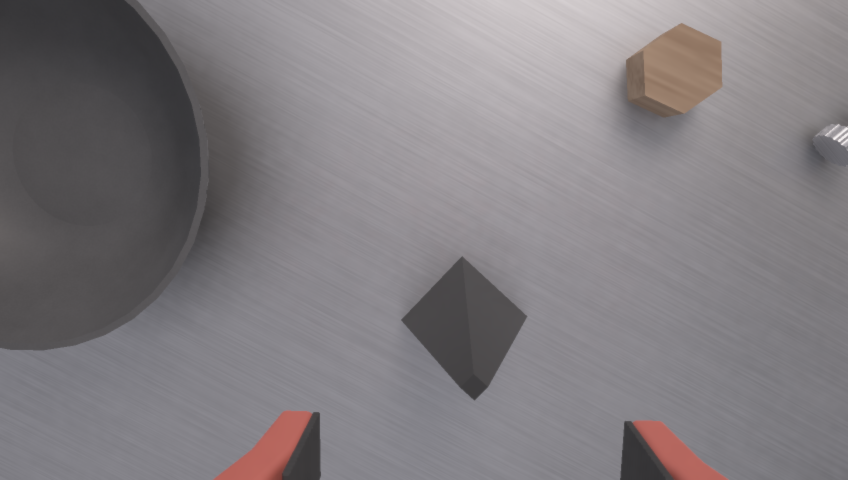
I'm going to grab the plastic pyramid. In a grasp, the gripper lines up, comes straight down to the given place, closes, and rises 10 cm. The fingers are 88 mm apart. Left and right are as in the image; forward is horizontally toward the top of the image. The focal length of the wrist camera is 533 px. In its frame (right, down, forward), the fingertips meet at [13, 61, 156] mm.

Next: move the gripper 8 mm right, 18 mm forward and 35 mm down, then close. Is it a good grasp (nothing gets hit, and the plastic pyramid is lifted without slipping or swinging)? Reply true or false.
false

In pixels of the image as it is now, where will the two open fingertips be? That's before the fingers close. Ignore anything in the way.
[362, 346] and [612, 352]

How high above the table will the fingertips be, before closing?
76 mm
